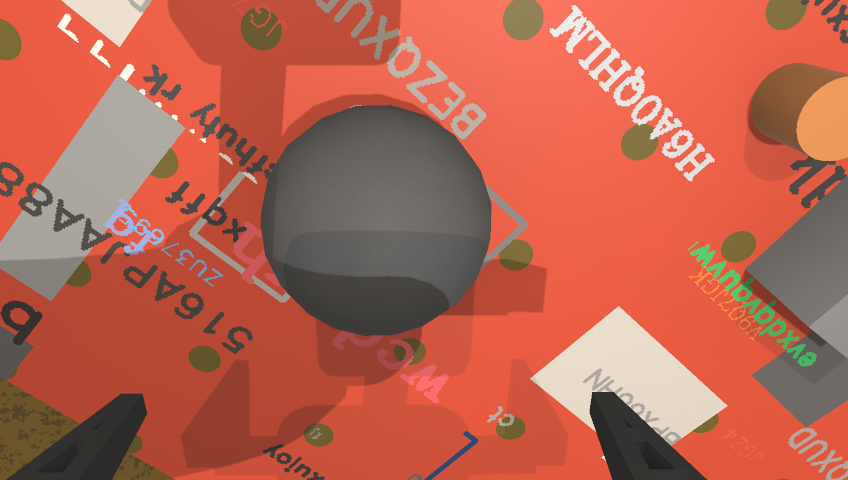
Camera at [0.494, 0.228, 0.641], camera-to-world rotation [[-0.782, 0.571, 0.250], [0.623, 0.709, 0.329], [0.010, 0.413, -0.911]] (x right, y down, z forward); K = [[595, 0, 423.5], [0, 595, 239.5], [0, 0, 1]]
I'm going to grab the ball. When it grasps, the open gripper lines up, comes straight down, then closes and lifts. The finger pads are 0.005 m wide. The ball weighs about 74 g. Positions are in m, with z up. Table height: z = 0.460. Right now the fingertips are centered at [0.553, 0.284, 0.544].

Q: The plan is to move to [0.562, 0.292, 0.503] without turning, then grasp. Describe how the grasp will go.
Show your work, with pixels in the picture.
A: Open fingertips: [206, 338] and [537, 337]
Their height above the table: 0.043 m
Way in: clear.
The fingers overlap it by 0.002 m from their tips.
They only catch its edge, so the first finger pushes it aside.
Answer: A finger catches its edge, and pushes it aside.

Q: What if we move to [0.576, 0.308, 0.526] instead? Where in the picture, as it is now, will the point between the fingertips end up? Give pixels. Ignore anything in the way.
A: [366, 458]

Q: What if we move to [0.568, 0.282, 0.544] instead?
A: [307, 431]
